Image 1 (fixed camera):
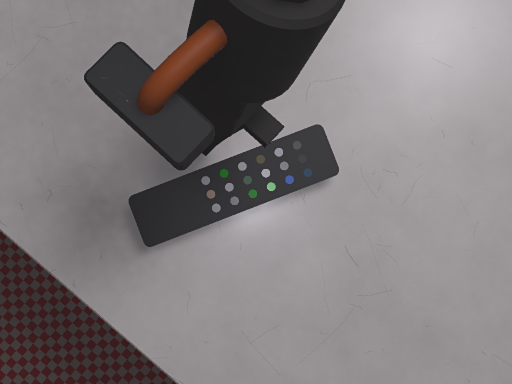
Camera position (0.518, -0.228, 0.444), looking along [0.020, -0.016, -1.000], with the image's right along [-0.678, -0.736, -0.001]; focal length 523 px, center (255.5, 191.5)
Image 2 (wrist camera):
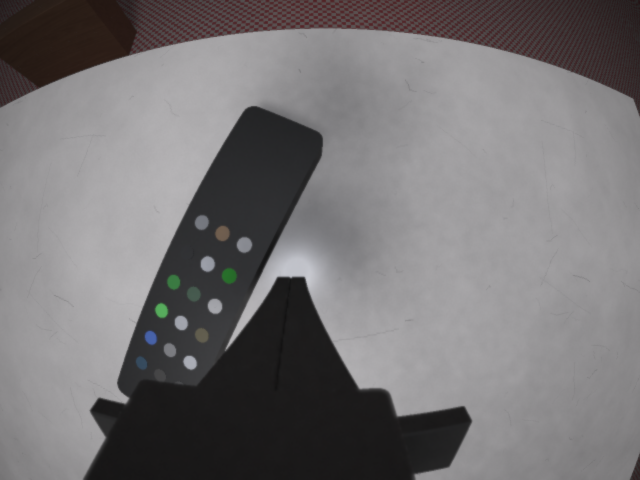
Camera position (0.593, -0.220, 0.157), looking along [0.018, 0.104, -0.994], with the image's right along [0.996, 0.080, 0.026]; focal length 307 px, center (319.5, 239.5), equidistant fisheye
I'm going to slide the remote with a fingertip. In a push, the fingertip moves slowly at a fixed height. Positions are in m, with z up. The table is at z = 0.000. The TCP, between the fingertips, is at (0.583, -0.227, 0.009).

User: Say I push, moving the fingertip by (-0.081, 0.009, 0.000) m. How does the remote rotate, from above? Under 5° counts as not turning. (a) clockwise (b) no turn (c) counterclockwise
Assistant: c
